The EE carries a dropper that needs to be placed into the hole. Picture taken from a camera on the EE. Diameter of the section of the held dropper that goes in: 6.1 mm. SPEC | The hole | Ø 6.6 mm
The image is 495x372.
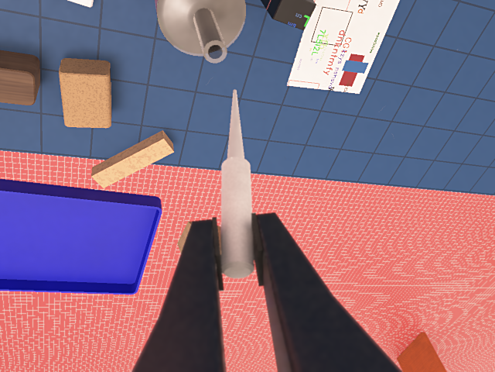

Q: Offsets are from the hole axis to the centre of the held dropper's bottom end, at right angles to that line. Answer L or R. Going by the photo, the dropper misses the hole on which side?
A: R
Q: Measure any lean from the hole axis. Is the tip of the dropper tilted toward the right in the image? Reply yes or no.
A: yes
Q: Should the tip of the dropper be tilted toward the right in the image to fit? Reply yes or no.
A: no
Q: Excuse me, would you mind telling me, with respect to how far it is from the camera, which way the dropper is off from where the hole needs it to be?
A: Too near the camera
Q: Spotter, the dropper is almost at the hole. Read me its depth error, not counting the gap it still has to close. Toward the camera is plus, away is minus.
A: +0.9 mm
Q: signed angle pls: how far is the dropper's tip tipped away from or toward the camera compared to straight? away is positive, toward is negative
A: -7°
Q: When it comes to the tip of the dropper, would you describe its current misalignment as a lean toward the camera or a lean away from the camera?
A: Toward
